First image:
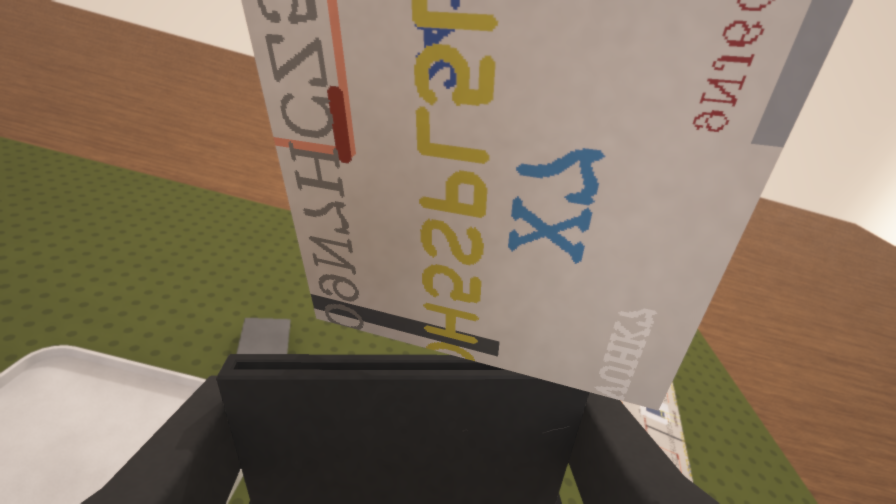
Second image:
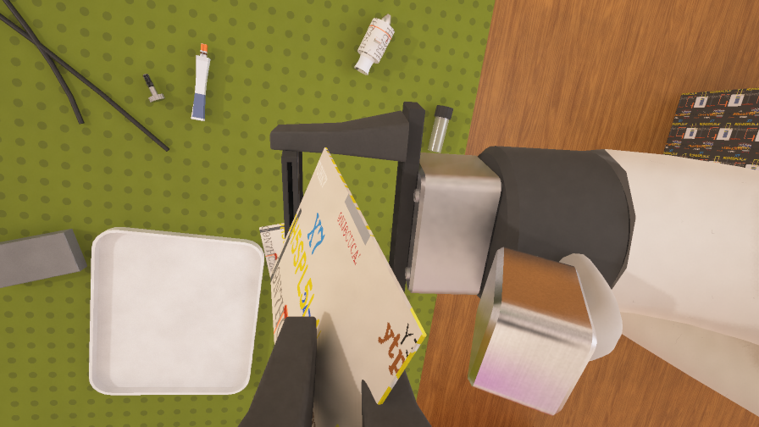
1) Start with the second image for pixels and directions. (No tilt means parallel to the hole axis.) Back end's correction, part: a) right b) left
b
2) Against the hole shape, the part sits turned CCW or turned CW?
CW
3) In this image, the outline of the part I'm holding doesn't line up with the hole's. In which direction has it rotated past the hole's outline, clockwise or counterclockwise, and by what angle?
Clockwise, 22.2°.
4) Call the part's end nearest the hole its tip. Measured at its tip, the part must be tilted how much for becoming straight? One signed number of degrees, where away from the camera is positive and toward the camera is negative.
+3.0°
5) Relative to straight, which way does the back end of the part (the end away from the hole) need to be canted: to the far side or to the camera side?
Camera side
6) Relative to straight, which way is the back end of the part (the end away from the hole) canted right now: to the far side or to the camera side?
Far side
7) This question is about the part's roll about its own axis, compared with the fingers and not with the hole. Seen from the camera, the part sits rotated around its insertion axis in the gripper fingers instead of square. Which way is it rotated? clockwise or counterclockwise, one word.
clockwise
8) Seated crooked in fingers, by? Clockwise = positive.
+22.8°
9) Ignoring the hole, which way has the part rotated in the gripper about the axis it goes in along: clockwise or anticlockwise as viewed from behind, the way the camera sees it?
clockwise
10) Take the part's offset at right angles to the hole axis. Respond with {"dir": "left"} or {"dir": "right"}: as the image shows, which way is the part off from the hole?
{"dir": "right"}
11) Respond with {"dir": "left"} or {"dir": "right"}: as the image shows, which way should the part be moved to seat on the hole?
{"dir": "left"}
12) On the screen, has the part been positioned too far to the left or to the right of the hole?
It has been positioned too far to the right.
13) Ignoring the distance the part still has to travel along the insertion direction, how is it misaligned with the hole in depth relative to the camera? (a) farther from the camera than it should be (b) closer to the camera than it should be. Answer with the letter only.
b
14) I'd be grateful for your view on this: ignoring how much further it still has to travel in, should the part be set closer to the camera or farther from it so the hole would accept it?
farther
